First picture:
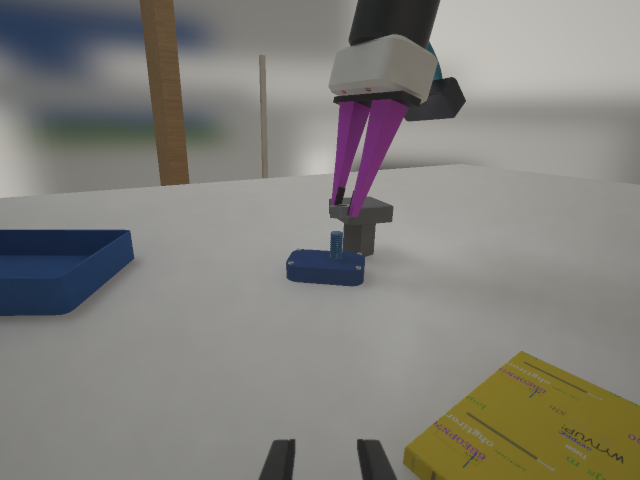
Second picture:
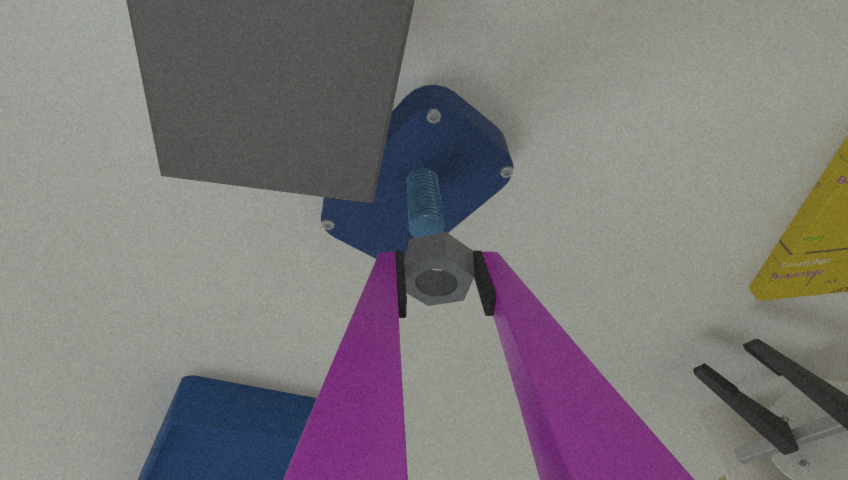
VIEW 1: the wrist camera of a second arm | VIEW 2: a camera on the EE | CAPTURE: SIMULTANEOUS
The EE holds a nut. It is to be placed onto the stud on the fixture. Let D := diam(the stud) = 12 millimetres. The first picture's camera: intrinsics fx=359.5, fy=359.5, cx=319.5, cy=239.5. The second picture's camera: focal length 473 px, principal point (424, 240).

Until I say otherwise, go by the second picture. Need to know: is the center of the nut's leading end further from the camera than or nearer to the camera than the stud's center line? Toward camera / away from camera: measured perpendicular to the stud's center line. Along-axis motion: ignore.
Nearer

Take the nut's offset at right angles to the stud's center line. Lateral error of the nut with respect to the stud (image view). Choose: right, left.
Right

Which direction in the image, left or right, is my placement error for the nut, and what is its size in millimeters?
Right, 2.4 mm

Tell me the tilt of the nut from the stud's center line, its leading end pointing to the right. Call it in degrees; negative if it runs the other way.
+7.3

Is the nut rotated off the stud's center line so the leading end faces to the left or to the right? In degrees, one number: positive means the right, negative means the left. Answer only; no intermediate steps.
+7.3
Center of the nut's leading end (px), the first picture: (341, 216)
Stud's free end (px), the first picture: (336, 232)
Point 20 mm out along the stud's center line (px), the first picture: (337, 211)
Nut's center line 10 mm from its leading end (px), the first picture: (340, 206)
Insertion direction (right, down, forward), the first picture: [-0.02, 0.95, 0.31]
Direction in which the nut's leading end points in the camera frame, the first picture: [0.04, 0.98, 0.20]
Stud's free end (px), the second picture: (426, 228)
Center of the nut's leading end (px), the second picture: (437, 256)
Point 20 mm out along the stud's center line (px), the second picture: (431, 275)
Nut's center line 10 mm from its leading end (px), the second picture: (436, 282)
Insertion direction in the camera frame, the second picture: [-0.07, -0.71, 0.70]
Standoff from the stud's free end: 15.1 mm
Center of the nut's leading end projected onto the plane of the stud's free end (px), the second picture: (433, 222)
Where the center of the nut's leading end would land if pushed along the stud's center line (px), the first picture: (340, 232)
